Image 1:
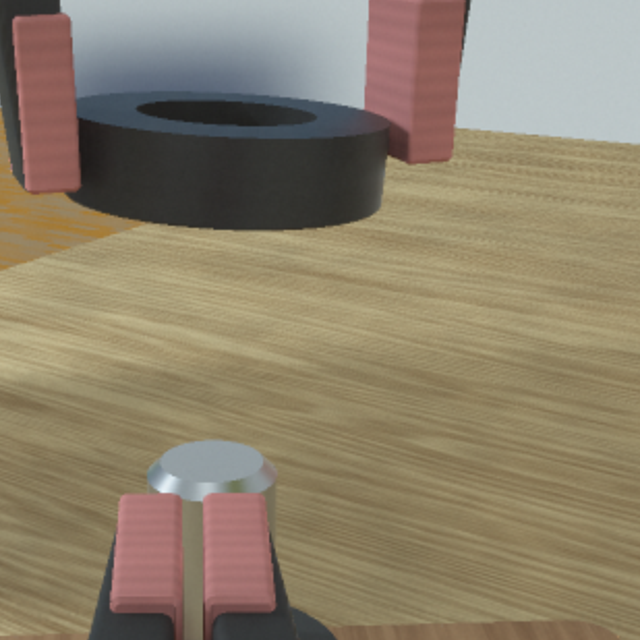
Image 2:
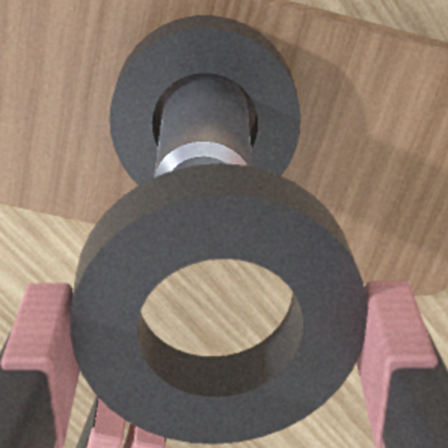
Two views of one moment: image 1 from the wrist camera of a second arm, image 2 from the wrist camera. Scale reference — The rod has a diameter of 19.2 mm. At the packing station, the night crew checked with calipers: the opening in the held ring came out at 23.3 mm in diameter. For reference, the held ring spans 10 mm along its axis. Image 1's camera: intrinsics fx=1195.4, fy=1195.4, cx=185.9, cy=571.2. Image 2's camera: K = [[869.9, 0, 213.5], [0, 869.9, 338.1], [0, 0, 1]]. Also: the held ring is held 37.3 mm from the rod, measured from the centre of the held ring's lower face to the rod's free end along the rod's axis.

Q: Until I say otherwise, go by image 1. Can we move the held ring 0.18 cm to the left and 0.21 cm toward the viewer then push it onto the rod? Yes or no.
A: No. Tilt the held ring's back end 4° to the left, pivoting on its leading end. Then make that move, and guide it straight on.
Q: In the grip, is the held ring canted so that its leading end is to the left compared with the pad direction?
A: yes
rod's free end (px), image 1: [211, 460]
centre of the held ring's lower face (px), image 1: [221, 195]
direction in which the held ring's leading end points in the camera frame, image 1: [-0.04, 0.88, 0.47]
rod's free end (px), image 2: [203, 194]
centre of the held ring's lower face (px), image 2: [215, 293]
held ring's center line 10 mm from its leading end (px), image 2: [220, 330]
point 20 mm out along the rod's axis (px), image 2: [201, 246]
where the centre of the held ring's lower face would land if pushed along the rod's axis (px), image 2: [215, 187]
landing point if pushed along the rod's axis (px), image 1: [223, 454]
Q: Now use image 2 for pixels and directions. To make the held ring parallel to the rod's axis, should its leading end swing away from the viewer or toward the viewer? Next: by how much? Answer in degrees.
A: 0°
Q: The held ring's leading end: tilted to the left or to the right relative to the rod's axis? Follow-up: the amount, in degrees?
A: 4° left
